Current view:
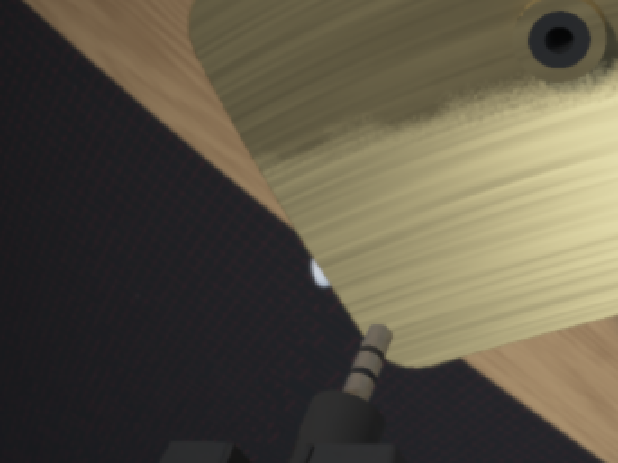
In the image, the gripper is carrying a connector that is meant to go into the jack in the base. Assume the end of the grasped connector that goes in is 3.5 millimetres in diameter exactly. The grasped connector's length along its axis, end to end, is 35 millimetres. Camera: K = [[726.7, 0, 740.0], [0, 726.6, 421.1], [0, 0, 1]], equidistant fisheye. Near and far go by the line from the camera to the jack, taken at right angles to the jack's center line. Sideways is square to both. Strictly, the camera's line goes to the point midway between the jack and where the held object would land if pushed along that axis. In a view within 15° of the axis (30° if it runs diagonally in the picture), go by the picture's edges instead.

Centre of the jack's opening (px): (559, 40)
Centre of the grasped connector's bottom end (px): (381, 330)
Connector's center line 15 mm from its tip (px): (345, 422)
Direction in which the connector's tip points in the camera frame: [0.00, -0.80, 0.60]
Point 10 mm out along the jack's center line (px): (553, 62)
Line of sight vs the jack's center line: 18.2 degrees
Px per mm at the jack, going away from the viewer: 6.5
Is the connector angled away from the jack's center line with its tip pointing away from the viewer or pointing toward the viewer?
Toward
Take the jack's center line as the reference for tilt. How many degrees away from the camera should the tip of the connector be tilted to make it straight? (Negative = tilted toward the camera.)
8.4°
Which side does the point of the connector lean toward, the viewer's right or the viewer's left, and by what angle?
The viewer's right, 4.1°
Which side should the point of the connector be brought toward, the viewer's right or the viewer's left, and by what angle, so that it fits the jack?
The viewer's left, 4.1°
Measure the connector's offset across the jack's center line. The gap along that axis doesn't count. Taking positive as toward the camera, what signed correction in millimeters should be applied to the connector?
+33.5 mm
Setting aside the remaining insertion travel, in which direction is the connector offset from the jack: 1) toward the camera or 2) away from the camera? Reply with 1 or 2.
2
